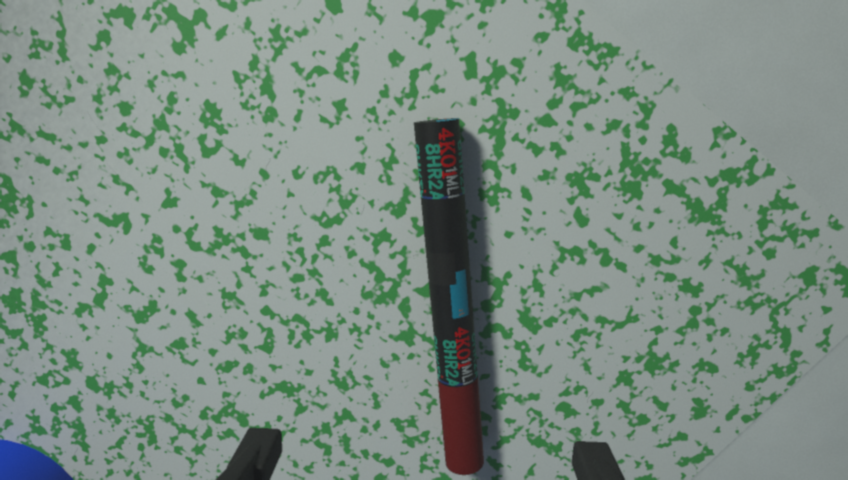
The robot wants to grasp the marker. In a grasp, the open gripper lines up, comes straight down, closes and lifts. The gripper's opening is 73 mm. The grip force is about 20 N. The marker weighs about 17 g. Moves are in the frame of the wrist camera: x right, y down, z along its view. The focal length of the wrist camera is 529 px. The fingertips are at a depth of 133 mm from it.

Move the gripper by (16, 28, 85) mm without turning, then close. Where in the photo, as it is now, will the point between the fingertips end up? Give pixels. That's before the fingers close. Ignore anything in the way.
(464, 432)

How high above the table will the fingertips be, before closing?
7 mm

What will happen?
It's held firmly, and lifts cleanly.
